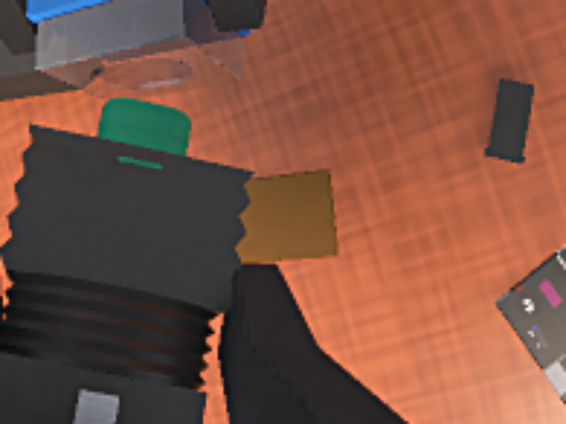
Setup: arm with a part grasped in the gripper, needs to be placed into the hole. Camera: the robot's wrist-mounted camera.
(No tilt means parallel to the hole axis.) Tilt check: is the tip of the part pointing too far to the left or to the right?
right
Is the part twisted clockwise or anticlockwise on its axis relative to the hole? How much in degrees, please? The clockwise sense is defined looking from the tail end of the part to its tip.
clockwise, 37 deg
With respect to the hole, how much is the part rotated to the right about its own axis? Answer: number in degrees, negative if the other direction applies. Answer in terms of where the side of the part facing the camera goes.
37
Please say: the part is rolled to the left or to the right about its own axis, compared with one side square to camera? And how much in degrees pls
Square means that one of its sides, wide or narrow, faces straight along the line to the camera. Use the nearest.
right, 4 deg
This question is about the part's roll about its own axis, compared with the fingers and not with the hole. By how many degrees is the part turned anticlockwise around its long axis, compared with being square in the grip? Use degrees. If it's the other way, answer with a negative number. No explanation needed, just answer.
-5
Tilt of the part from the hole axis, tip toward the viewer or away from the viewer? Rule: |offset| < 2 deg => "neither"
away
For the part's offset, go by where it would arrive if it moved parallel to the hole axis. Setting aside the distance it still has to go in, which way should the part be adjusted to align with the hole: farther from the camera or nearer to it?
Farther
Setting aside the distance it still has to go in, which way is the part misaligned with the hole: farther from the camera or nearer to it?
Nearer
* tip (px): (146, 115)
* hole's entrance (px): (142, 75)
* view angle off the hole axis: 71 deg
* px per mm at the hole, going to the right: 5.4
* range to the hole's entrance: 12.3 cm
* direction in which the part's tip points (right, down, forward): [0.18, -0.95, 0.27]
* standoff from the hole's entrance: 9 mm
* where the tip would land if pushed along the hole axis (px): (146, 68)
